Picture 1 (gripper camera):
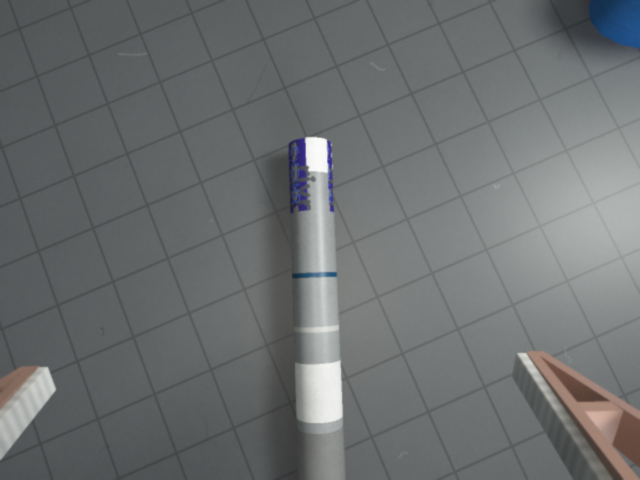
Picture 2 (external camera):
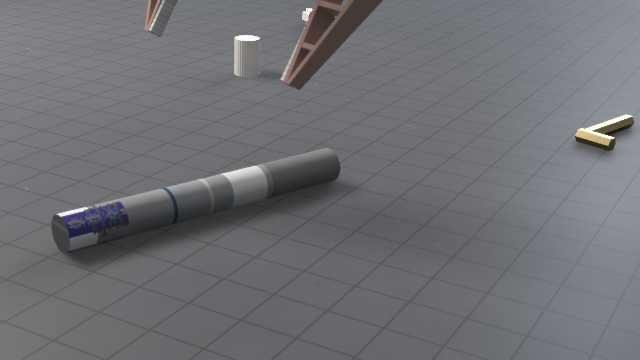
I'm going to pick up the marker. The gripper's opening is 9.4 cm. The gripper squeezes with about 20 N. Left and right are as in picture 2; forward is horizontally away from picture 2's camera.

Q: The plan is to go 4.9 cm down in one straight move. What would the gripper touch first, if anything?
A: Nothing
